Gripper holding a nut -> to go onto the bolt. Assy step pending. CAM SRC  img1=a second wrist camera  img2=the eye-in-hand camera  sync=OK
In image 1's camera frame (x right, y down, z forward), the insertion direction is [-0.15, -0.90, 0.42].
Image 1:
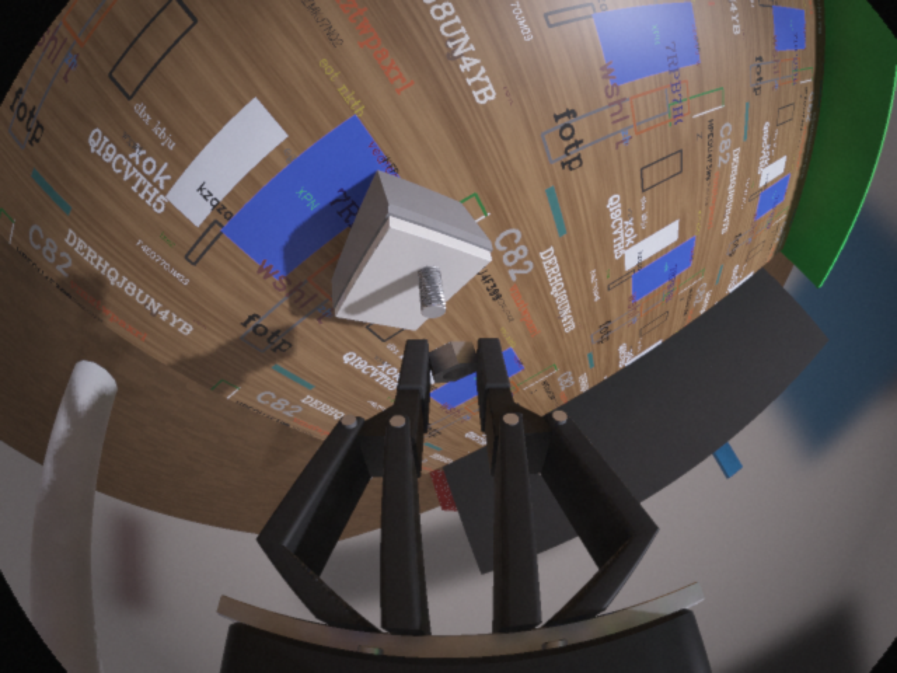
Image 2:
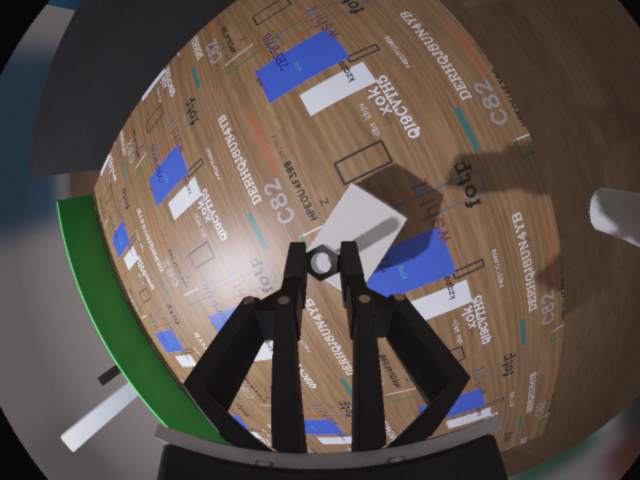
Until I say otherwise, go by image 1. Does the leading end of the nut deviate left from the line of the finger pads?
yes
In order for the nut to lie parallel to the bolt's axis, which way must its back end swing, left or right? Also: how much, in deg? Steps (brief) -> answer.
Leading end at (449, 352)
10 mm back along its center line: (456, 372)
If it were straight, that would be at (452, 373)
The difference has a component of 4.0 px right
At about 2.38 px/mm, that's 4.0 / 2.38 = 1.7 mm
Its back end leans asin(1.7 / 10) = 10° that way, so its leading end points left
=> left, 10°
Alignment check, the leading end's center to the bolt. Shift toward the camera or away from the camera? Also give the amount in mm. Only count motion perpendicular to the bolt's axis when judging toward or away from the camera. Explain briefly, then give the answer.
Leading end at (449, 352), bolt at (433, 312)
Gap along the axis ≈ 21.3 mm
Pushed straight on, it lands at (443, 309)
Its miss has a component of 1.3 px toward the camera
Scale that way ≈ 1.09 px/mm
Offset = 1.3 / 1.09 = 1.2 mm
=> away, 1.2 mm
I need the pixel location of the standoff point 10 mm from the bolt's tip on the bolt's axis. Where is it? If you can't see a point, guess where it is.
(435, 331)
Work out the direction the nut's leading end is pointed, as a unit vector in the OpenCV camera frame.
[-0.32, -0.86, 0.40]
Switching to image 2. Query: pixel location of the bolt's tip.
(335, 258)
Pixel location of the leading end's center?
(325, 262)
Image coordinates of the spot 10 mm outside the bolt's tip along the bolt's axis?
(334, 259)
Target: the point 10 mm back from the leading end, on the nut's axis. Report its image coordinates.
(321, 263)
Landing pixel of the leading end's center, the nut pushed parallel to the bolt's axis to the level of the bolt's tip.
(328, 260)
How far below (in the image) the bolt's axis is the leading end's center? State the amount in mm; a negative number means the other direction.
1.4
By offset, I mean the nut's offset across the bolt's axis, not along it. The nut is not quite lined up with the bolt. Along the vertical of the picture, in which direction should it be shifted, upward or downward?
Upward
